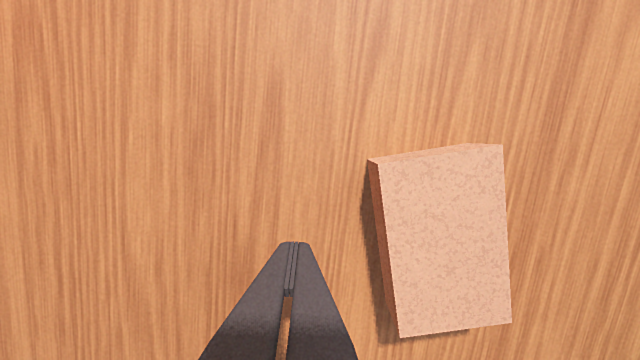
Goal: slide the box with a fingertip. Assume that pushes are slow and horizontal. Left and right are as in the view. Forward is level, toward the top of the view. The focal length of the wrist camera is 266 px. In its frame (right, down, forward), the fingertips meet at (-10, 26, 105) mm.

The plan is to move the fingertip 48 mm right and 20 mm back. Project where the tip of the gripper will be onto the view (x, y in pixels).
(414, 293)

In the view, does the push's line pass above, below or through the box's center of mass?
Below it

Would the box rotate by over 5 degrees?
Yes.

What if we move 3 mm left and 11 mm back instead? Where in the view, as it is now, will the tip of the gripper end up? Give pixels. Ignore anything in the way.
(287, 270)
